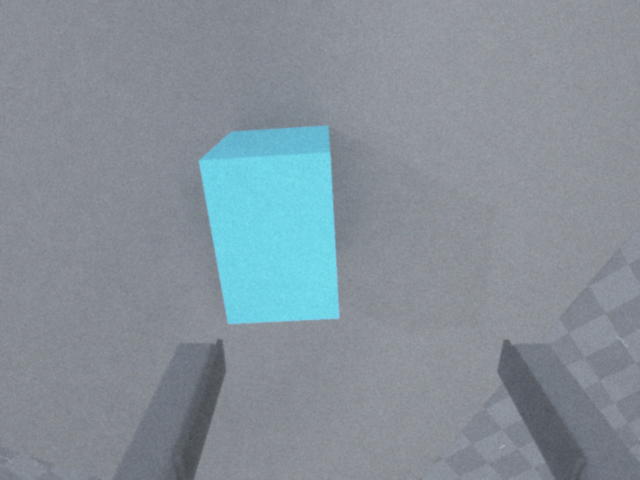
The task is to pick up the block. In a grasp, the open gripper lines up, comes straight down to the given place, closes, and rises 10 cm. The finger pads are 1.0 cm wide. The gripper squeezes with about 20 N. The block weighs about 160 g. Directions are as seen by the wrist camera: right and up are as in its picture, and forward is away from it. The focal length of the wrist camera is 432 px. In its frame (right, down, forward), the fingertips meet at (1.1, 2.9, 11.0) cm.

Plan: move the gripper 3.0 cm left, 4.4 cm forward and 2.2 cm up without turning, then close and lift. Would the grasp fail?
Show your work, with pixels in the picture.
Open fingertips: (169, 259) and (365, 259)
Their height above the table: 6.9 cm
Way in: clear.
Between the pads: nothing. They close 1.2 cm short of it.
Answer: Yes.
